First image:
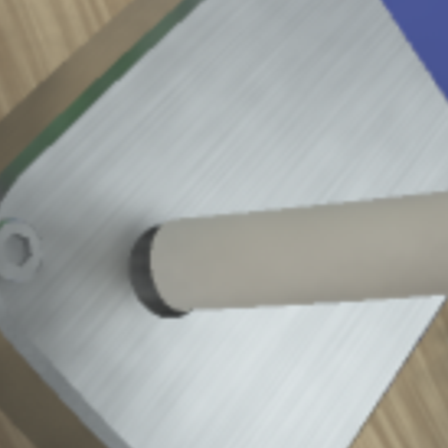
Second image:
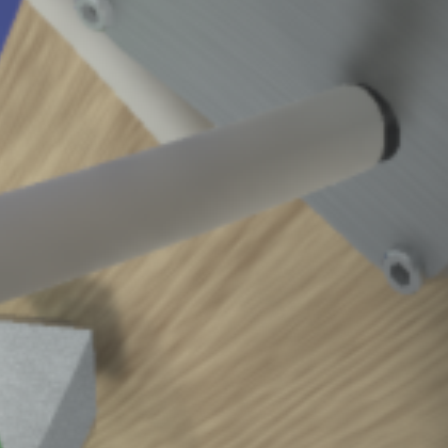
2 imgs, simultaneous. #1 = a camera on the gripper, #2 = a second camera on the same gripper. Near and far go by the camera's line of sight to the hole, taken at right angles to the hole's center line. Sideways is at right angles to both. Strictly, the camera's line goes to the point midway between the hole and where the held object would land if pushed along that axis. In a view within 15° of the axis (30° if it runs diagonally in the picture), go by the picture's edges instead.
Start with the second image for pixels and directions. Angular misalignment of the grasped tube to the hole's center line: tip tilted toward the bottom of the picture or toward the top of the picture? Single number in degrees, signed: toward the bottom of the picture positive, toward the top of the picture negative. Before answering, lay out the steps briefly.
Tip at [354, 127]
30 mm back along its center line: [167, 194]
If it were straight, that would be at [197, 291]
The difference has a component of 89.6 px toward the top of the picture
At about 10.28 px/mm, that's 89.6 / 10.28 = 8.7 mm
Its tail end leans asin(8.7 / 30) = 17° that way, so its tip points toward the bottom of the picture
Final answer: 17
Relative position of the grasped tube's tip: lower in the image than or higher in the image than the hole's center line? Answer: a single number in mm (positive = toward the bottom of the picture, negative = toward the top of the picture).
-0.6
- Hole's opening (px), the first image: [168, 271]
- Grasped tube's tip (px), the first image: [180, 264]
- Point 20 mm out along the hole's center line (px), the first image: [288, 261]
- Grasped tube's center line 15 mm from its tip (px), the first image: [305, 255]
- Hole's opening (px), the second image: [366, 122]
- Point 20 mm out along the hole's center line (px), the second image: [270, 227]
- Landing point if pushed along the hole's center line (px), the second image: [361, 120]
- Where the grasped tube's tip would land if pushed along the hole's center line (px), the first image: [171, 265]
